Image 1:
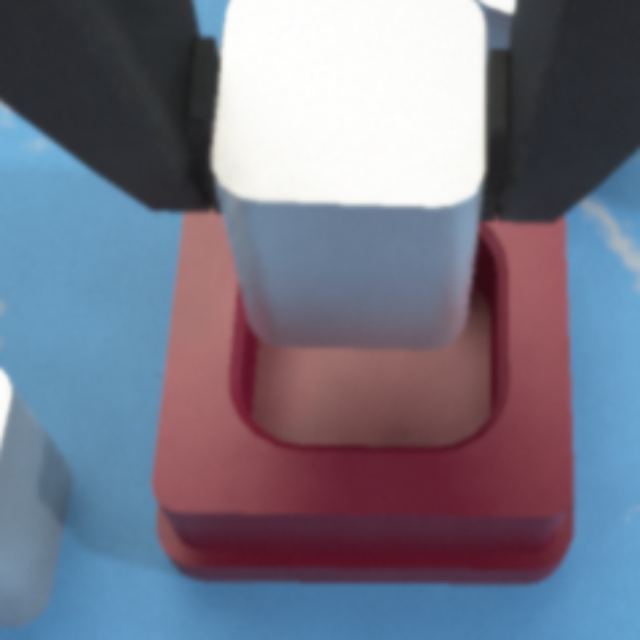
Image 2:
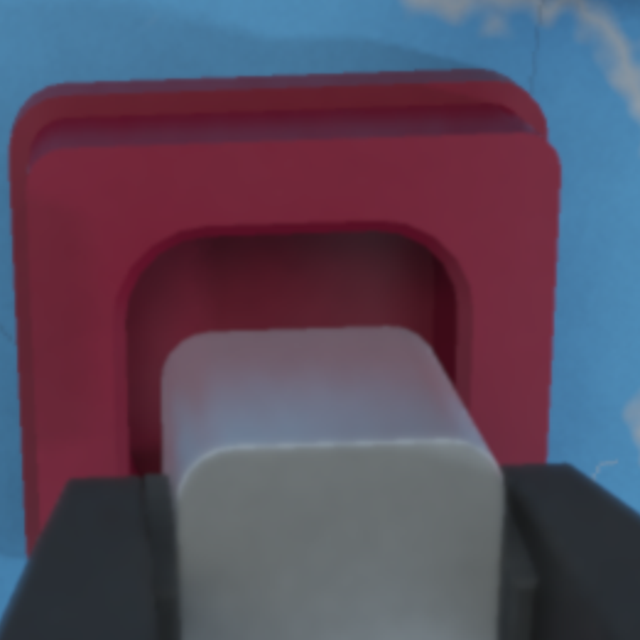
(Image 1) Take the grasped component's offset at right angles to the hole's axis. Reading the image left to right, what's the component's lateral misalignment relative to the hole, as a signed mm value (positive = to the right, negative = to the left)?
-1.0 mm

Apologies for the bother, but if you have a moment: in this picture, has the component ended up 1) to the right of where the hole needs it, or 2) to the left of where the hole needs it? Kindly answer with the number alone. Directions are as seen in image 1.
2
